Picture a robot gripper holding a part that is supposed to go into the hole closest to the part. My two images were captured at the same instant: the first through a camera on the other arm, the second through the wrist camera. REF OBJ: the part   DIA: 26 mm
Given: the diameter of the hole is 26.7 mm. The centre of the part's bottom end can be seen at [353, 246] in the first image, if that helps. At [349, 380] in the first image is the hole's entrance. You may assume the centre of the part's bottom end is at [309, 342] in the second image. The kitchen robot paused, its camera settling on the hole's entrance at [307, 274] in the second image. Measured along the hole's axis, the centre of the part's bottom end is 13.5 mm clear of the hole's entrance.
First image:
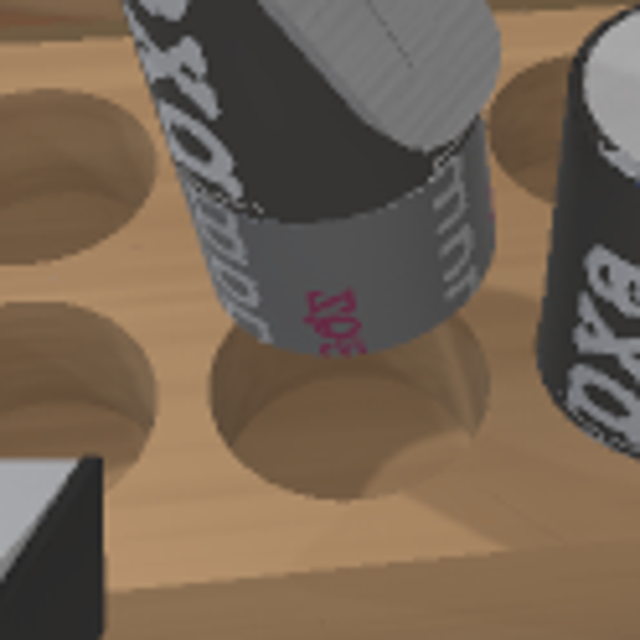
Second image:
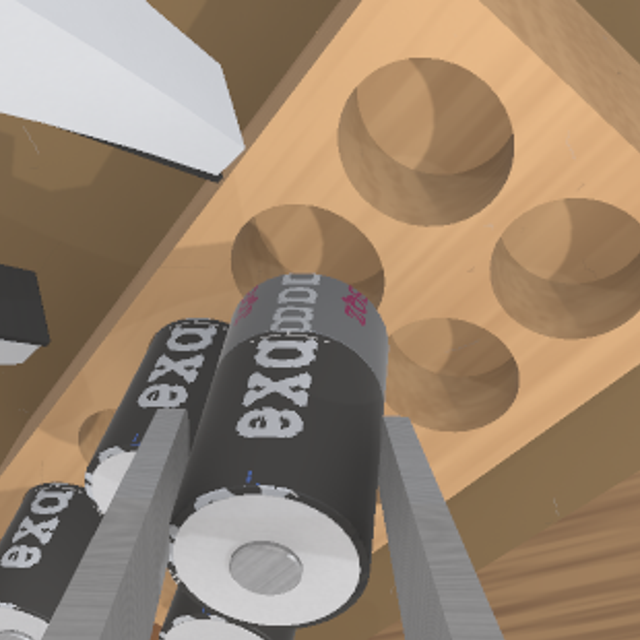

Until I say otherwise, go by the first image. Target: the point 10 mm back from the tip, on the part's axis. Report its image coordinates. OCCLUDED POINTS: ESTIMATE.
[335, 165]

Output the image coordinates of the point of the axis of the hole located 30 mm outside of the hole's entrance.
[342, 149]

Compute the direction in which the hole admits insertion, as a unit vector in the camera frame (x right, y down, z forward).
[-0.02, 0.68, 0.74]

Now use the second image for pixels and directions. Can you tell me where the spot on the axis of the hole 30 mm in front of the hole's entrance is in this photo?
[265, 389]

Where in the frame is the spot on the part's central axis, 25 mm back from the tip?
[290, 439]

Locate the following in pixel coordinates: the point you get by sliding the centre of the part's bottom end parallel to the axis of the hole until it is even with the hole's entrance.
[325, 294]

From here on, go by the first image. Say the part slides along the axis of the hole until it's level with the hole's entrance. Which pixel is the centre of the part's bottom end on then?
[355, 341]

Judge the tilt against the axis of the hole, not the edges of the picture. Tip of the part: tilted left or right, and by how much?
Right by 8°

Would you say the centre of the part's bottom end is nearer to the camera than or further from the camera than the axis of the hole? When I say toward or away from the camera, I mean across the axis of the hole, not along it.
Further

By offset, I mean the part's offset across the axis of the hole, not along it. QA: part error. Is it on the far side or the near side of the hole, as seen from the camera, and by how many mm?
Far side, 5 mm
